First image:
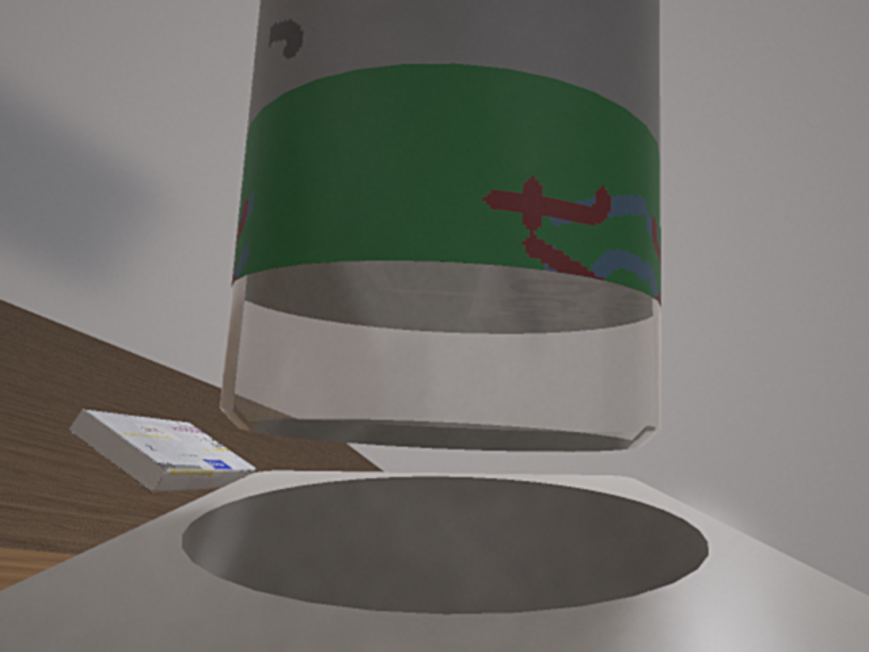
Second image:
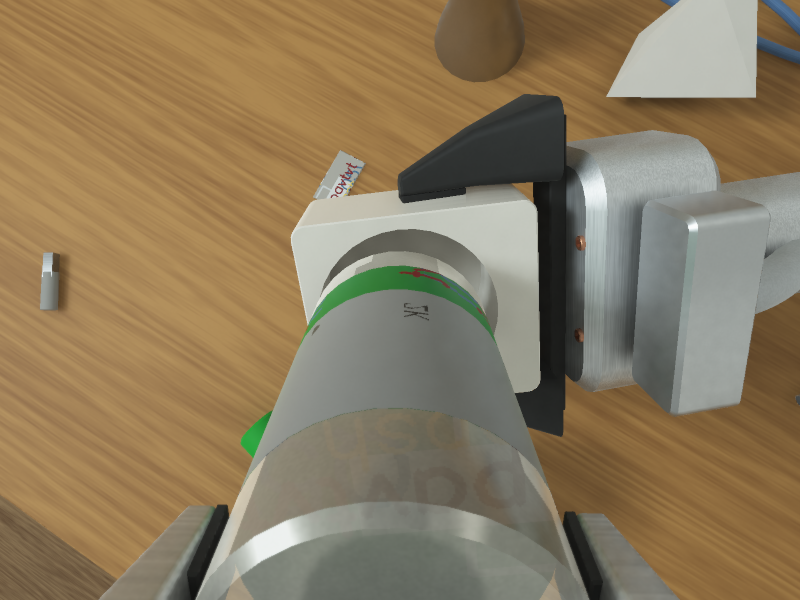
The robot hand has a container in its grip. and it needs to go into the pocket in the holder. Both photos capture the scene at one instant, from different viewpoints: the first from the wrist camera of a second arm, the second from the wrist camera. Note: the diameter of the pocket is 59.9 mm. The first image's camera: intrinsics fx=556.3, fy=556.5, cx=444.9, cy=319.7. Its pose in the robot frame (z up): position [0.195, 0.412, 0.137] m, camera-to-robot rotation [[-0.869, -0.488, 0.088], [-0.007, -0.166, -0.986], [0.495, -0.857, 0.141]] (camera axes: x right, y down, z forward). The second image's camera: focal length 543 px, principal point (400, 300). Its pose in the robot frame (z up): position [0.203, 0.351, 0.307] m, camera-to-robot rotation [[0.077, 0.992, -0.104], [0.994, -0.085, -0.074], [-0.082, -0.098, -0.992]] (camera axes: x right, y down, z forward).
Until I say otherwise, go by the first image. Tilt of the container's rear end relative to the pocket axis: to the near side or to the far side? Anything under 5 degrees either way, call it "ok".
ok
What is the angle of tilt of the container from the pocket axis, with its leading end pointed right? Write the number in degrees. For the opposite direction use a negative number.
-2
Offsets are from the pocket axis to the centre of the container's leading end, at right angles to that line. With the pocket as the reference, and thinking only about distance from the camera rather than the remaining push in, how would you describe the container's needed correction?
Closer to the camera
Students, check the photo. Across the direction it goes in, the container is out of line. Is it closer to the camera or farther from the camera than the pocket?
Farther
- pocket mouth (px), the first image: (445, 515)
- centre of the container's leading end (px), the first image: (439, 430)
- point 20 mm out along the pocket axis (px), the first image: (447, 355)
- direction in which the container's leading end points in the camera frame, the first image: [-0.05, 0.99, -0.13]
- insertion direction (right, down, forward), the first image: [-0.01, 0.99, -0.11]
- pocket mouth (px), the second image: (408, 316)
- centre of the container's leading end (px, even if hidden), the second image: (399, 333)
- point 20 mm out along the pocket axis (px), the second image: (410, 343)
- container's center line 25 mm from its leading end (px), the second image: (398, 371)
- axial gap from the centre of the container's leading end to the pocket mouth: 10 mm
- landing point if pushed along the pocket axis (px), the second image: (399, 319)
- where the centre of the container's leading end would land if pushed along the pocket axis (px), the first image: (438, 509)
